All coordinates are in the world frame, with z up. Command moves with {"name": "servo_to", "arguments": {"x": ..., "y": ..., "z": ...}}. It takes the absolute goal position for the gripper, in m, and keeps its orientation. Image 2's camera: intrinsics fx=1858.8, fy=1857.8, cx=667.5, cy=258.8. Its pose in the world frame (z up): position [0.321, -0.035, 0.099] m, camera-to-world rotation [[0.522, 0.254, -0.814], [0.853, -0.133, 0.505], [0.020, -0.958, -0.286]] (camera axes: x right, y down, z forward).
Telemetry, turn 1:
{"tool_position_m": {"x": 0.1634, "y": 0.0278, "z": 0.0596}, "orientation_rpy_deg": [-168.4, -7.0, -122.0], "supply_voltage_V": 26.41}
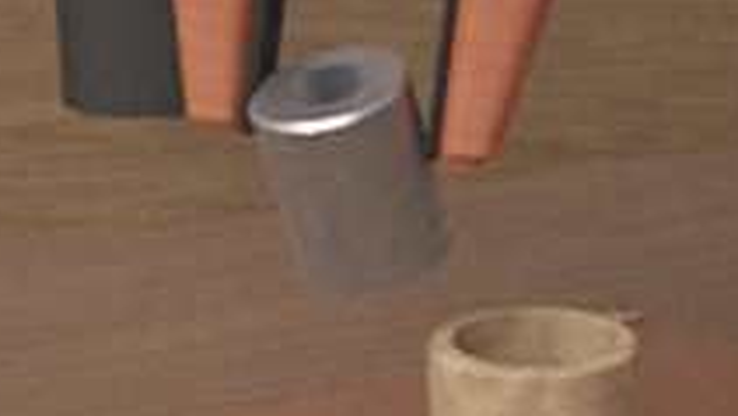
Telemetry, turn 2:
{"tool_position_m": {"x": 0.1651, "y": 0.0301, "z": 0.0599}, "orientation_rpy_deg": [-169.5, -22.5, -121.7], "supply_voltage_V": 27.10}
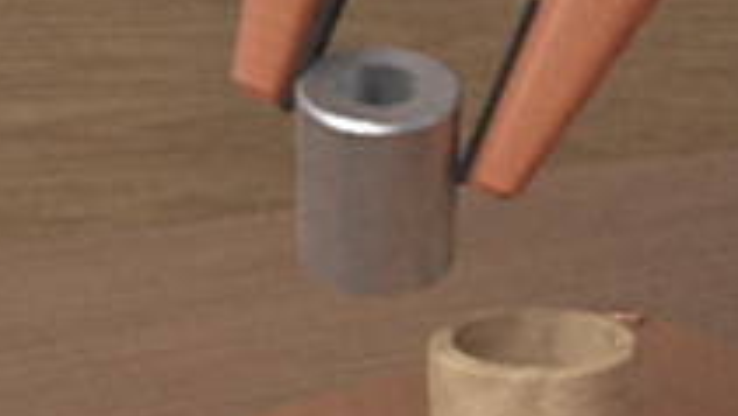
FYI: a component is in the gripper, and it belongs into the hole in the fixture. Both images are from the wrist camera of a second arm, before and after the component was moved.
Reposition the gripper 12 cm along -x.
{"name": "servo_to", "arguments": {"x": 0.0451, "y": 0.0301, "z": 0.0599}}
